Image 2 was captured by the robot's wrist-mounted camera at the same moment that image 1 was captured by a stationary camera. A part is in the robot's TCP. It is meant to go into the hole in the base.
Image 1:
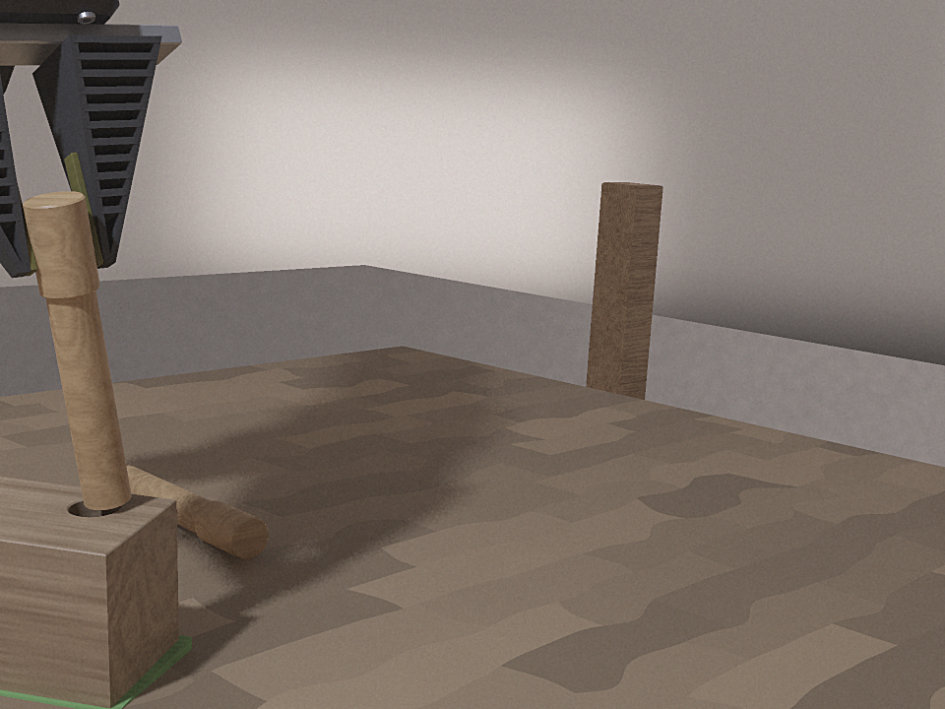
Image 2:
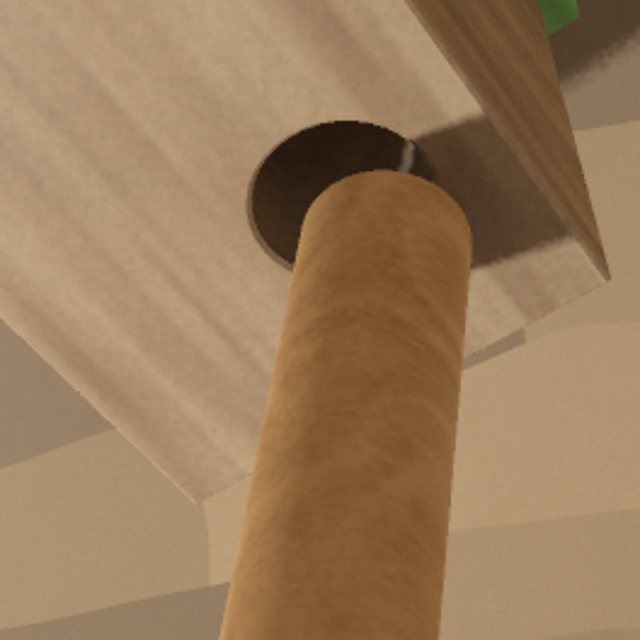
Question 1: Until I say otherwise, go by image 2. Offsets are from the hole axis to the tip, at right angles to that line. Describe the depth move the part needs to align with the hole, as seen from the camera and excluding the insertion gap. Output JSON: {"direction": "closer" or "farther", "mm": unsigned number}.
{"direction": "closer", "mm": 2.5}
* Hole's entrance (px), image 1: (94, 507)
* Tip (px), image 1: (107, 499)
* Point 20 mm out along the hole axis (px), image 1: (91, 441)
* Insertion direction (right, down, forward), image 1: [-0.04, 0.96, 0.26]
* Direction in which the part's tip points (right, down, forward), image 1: [0.06, 0.93, 0.36]
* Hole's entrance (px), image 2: (343, 204)
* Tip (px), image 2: (386, 243)
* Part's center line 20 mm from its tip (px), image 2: (362, 409)
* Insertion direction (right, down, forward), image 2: [-0.02, -0.71, 0.71]
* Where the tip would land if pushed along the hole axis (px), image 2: (384, 225)
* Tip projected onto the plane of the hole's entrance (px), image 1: (108, 507)
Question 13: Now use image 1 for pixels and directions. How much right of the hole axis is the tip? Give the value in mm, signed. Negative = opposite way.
3.9
